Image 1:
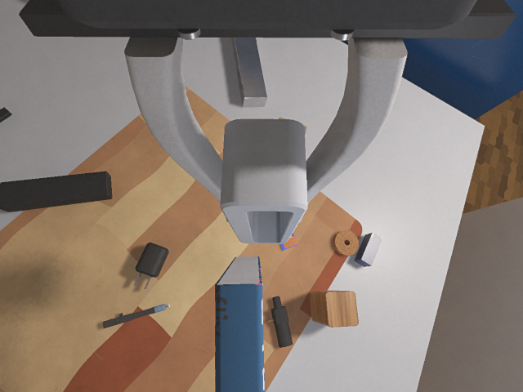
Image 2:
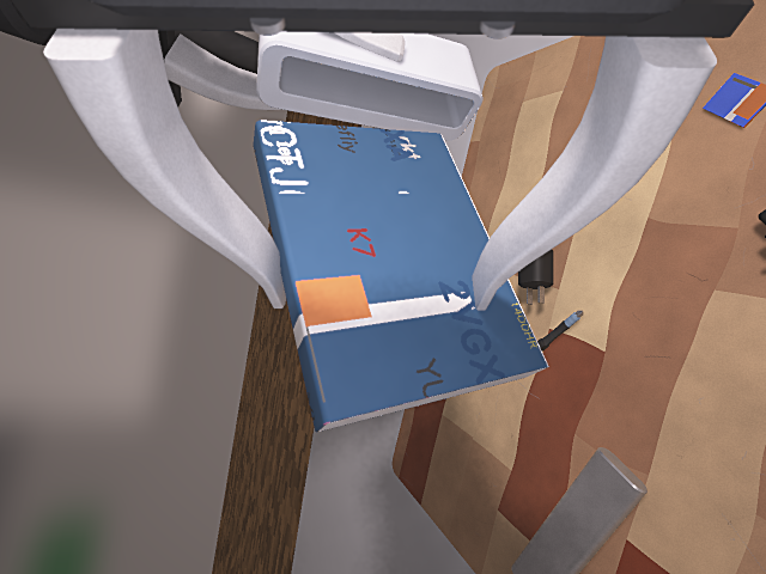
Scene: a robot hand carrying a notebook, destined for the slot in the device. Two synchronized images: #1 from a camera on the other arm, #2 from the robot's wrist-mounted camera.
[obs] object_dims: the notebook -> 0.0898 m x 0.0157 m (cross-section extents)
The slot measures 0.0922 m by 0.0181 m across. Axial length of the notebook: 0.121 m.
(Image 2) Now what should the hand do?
Swing the notebook's rear end 10° left and 3° to the near side, pivoting on its leading end. Shift the notebook 15.1 mm right and 6.1 mm to the near side. Then slide it straight in.
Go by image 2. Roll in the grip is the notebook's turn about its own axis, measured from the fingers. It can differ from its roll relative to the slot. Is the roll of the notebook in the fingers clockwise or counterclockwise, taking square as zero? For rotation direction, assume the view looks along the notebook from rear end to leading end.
Clockwise
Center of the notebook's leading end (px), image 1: x=244, y=265
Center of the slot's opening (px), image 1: x=267, y=232
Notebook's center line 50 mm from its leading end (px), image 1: x=245, y=376
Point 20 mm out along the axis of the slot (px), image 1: x=267, y=270
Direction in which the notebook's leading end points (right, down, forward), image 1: [-0.02, -0.99, 0.11]
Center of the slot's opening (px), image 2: x=381, y=97
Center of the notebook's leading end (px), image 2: x=354, y=140
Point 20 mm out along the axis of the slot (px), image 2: x=386, y=128
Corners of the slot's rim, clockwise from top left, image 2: x=283, y=55, x=476, y=101, x=458, y=129, x=278, y=92
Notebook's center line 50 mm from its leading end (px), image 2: x=384, y=229
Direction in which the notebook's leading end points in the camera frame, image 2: [-0.28, -0.88, 0.39]
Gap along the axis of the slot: 18.5 mm
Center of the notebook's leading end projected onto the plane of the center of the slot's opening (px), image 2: x=351, y=111
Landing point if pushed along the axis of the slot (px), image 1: x=245, y=227
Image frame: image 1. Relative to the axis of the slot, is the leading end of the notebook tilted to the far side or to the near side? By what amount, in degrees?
Near side, 10°
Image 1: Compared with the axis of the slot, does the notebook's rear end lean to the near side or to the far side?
Far side
